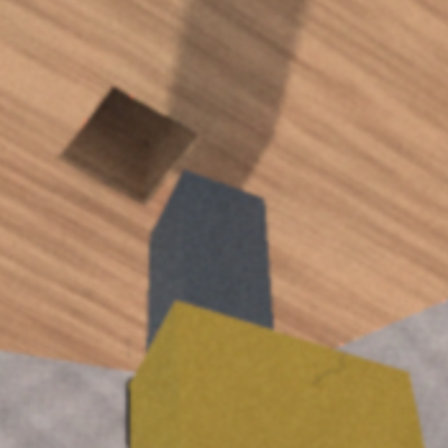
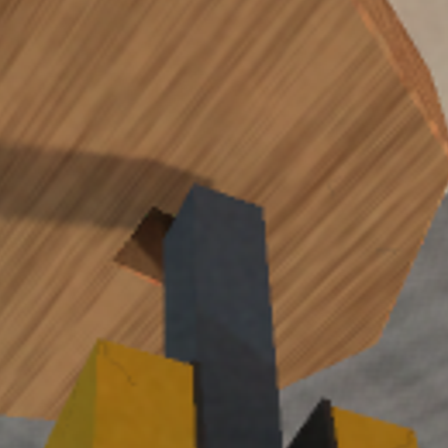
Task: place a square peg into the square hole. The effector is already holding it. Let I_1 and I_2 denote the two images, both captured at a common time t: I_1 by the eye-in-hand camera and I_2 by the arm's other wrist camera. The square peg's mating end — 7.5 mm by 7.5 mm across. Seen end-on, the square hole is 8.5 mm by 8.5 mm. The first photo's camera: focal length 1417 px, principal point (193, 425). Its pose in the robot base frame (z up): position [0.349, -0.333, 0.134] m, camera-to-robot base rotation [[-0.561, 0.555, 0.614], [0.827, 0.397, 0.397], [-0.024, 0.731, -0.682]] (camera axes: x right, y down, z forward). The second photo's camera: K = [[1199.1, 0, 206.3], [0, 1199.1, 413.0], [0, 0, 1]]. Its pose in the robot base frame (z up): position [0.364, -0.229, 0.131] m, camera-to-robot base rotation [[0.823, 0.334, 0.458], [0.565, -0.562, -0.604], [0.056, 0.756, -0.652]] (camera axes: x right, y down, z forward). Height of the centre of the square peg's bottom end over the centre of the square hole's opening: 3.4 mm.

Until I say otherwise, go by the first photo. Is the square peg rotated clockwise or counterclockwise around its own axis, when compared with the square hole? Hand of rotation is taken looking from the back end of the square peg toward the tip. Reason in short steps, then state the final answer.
Across its tip, its midline runs from (166, 202) to (246, 231)
Matched to the square hole, that would run from (169, 196) to (242, 236)
So it's rolled about 11° counterclockwise
Answer: Counterclockwise

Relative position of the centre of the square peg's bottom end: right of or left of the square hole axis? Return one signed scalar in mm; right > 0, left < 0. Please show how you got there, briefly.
Tip at (206, 217), square hole at (129, 147)
Gap along the axis ≈ 3.4 mm
Pushed straight in, it lands at (207, 192)
Its miss has a component of 80.6 px right
Scale that way ≈ 11.62 px/mm
Offset = 80.6 / 11.62 = 6.9 mm
Answer: +6.9

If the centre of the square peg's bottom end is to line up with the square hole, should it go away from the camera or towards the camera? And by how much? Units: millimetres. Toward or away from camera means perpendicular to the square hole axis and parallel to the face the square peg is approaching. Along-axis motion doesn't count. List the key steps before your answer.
The first photo: tip at (206, 217), square hole at (129, 147)
The second photo: tip at (213, 223), square hole at (166, 252)
Let g be the gap along the axis, d the offset away from the first photo's camera, and s the offset to the right in the first photo
s ≈ 6.9 mm
In the first photo it looks 5.2 mm out along the axis: 0.59 g + 0.81 d - 0.04 s = 5.2
In the second photo it looks 4.8 mm across the axis (right is positive): 1.0 d + 0.08 s = 4.8
Solving: g = 3.4 mm, d = 4.2 mm
Answer: 4.2 mm towards
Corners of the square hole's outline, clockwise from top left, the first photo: (113, 87), (198, 137), (144, 202), (60, 157)
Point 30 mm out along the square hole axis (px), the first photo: (106, 401)
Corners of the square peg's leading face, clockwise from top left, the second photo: (193, 182), (263, 207), (231, 260), (164, 238)
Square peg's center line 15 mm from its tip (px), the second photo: (216, 326)
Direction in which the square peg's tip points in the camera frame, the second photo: [-0.02, -0.74, 0.67]
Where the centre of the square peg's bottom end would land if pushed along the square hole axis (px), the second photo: (211, 201)

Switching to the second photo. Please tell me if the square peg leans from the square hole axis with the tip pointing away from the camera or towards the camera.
Away

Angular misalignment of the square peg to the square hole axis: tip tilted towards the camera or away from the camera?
Away
